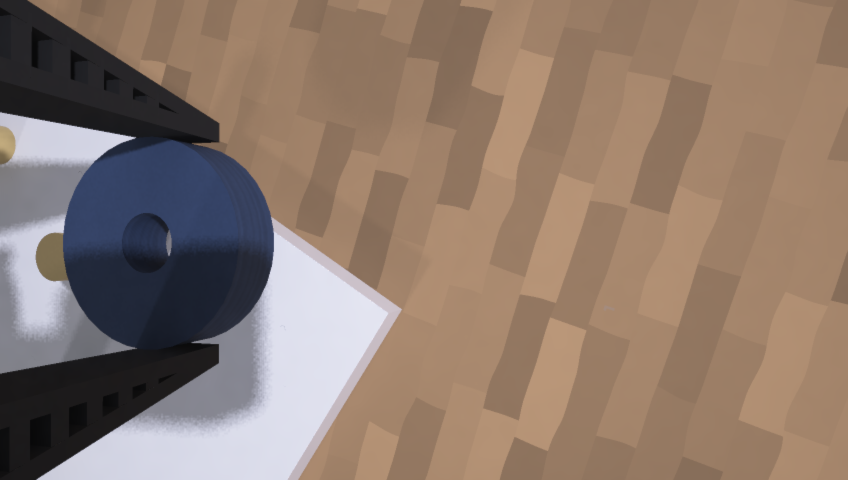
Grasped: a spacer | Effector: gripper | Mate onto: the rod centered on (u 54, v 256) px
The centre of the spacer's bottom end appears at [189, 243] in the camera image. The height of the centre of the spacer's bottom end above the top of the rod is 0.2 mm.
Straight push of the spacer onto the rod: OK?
No. Shift the spacer 2.9 mm toward the bottom of the picture and 39.4 mm away from the viewer. Then push it straight on.
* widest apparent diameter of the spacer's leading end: 194 px
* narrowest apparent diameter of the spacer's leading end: 163 px
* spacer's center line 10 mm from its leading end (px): [159, 243]
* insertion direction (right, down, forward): [0.31, 0.01, 0.95]
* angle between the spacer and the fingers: 0.0°
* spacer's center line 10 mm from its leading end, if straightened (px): [159, 243]
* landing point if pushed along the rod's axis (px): [189, 243]
